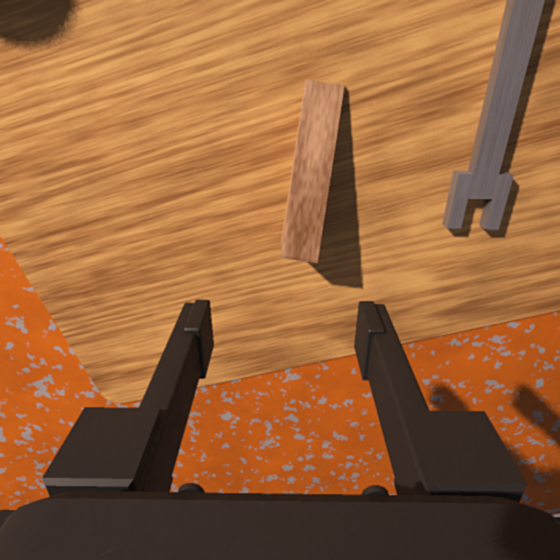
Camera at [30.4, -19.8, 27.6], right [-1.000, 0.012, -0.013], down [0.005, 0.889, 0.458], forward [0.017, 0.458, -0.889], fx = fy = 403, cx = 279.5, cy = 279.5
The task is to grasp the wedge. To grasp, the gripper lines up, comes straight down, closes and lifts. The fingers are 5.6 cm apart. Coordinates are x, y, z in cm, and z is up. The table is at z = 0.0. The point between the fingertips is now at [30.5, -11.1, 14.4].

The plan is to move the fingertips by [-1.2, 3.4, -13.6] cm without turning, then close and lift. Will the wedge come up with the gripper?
No.

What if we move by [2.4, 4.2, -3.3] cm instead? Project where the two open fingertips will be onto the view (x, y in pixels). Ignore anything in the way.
[182, 356] and [291, 357]

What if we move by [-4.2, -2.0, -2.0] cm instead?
[318, 255] and [455, 256]

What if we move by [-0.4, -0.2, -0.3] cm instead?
[223, 315] and [365, 316]

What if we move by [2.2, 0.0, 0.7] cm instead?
[150, 334] and [299, 335]
